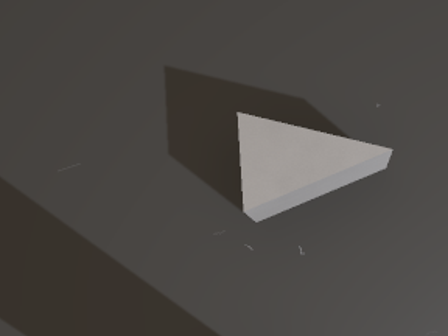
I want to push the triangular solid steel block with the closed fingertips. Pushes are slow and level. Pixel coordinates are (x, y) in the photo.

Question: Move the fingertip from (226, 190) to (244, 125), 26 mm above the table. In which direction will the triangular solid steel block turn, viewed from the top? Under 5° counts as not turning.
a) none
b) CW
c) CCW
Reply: b
